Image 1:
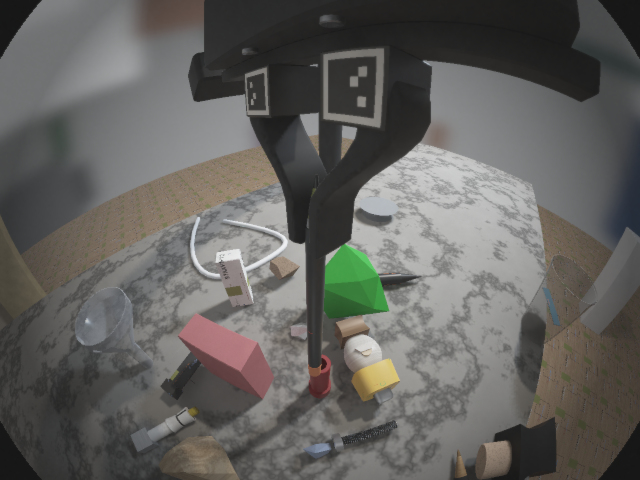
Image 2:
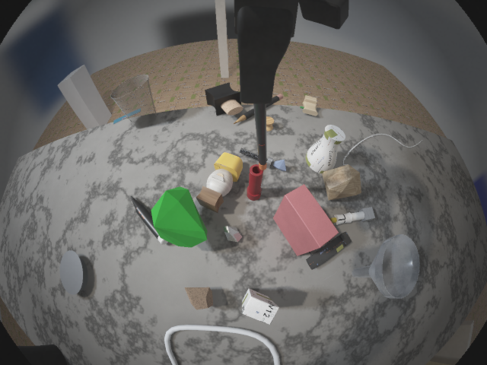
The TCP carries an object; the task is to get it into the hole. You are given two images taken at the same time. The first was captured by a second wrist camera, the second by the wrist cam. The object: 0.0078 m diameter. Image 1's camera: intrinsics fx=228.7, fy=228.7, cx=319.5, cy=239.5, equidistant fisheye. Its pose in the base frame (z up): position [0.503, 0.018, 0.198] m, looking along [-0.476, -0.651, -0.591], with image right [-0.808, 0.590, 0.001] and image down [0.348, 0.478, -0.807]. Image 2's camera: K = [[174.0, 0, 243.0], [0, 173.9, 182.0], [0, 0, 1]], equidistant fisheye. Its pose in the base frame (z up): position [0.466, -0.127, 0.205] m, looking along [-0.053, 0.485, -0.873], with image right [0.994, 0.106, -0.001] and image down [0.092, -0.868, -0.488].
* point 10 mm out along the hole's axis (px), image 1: (319, 357)
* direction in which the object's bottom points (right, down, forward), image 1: [-0.02, 0.89, 0.46]
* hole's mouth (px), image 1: (319, 363)
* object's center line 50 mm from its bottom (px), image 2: (261, 136)
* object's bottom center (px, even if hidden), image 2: (262, 167)

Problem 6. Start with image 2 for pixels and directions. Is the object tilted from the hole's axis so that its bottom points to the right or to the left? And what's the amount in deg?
right, 5.6 degrees

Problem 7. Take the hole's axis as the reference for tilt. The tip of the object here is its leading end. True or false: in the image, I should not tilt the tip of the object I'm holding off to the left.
False
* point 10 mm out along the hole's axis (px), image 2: (257, 164)
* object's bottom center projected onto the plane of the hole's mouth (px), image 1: (314, 372)

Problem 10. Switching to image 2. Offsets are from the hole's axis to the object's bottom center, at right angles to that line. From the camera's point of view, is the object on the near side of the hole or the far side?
The far side.
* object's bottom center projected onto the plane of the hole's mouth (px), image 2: (262, 167)
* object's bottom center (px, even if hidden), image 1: (314, 372)
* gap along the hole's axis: 1 mm

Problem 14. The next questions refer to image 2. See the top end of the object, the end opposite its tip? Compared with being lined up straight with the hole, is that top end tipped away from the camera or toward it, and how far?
Toward the camera, 6.8 degrees.
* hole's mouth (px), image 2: (256, 169)
